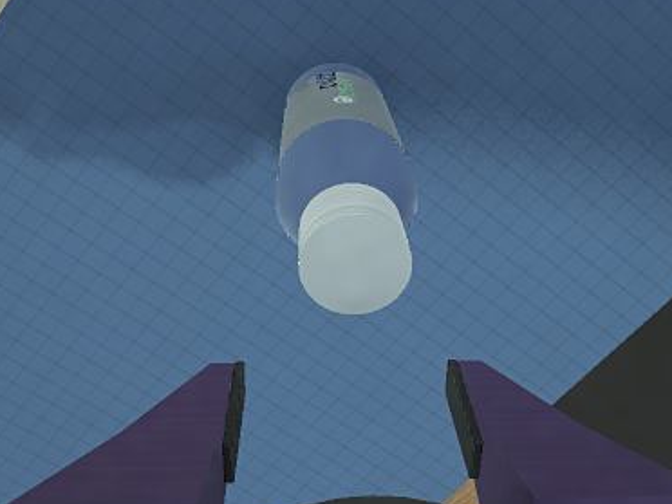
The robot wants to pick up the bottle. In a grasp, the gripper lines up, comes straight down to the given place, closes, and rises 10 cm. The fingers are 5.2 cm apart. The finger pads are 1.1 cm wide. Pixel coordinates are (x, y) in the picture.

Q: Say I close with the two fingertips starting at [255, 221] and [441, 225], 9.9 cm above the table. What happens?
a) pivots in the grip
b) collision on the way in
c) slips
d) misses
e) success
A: e
